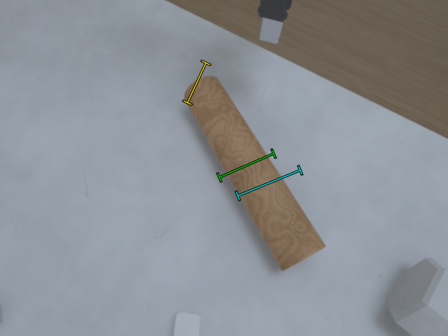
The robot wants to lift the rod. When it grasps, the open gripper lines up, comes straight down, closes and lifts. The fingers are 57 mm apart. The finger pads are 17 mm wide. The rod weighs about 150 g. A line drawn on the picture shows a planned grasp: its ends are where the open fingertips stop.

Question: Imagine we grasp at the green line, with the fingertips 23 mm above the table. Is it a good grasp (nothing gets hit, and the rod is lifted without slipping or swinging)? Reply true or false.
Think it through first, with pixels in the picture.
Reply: Open fingertips: (219, 177) and (273, 153)
Way in: clear.
The fingers overlap it by 19 mm from their tips.
Width at the pads: 41 mm
Once gripped, the pads press on it about 5° from head-on.
Weight: about 150 g
Center of mass: (246, 164), 1 mm horizontally from the middle of where it's gripped
The pads can hold that.
Answer: true
